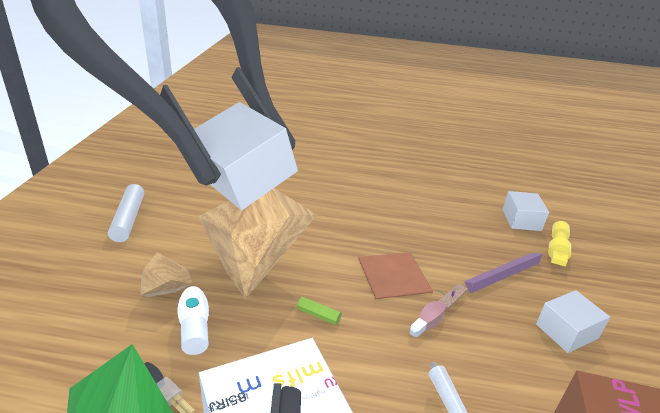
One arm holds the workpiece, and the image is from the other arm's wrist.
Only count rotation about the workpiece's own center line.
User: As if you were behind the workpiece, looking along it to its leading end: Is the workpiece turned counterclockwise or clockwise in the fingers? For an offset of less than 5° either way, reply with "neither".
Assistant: Clockwise
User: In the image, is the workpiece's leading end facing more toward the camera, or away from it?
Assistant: Toward
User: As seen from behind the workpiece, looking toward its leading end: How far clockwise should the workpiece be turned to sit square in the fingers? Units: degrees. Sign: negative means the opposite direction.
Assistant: -16
